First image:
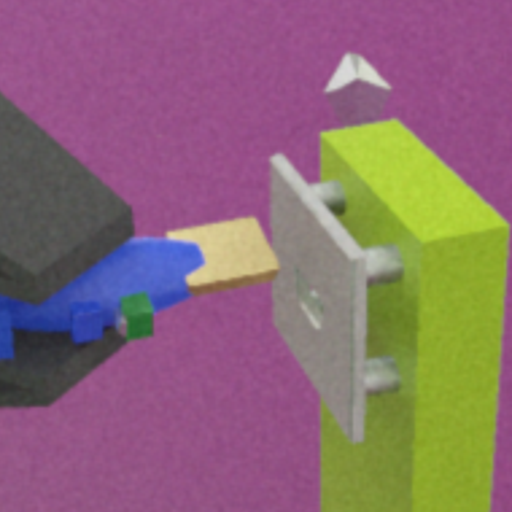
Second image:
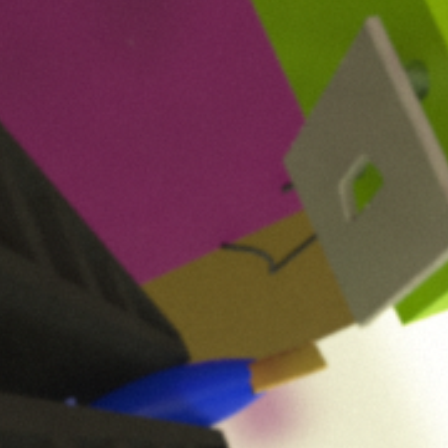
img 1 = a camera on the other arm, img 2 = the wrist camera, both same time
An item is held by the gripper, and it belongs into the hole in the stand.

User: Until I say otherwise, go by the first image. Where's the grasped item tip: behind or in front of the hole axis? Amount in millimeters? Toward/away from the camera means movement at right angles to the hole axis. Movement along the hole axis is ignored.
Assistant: In front, 20 mm
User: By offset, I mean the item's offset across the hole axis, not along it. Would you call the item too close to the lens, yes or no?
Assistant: Yes
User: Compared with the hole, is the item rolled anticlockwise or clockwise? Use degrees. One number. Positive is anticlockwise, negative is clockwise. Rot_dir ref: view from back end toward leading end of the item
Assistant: -13
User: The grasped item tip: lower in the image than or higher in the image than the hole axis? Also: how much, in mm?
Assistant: Higher, 7 mm
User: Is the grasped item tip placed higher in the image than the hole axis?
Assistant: Yes
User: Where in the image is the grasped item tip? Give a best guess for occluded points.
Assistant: x=266, y=252
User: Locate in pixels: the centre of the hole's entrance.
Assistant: x=308, y=299
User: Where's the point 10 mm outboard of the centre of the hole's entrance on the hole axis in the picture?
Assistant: x=239, y=313
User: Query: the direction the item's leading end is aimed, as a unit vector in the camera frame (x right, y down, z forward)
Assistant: [0.97, -0.16, 0.18]
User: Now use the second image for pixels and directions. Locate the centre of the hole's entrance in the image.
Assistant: x=358, y=187
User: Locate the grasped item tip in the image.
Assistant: x=309, y=358
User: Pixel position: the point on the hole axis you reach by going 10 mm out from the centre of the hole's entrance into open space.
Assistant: x=294, y=202
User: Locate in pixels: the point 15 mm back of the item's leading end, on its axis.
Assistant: x=213, y=391
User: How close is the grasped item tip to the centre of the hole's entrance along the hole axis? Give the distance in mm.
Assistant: 10 mm
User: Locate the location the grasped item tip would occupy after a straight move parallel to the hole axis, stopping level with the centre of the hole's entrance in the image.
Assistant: x=369, y=337
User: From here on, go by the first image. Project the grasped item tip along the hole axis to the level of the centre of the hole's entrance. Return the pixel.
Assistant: x=345, y=236
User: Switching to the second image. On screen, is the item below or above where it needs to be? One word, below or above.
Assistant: below
